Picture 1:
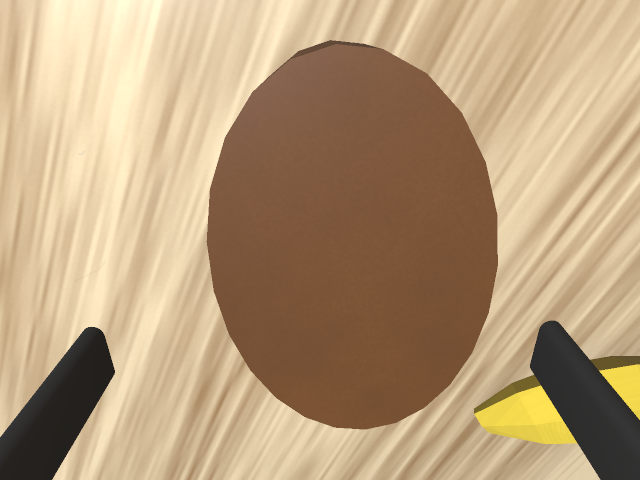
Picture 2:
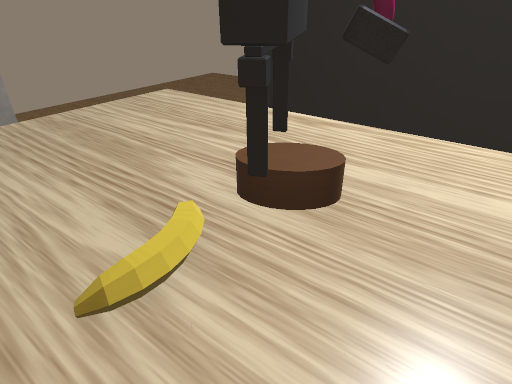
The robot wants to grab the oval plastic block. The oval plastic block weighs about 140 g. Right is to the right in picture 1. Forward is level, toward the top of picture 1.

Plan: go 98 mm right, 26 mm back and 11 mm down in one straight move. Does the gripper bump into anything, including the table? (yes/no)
yes
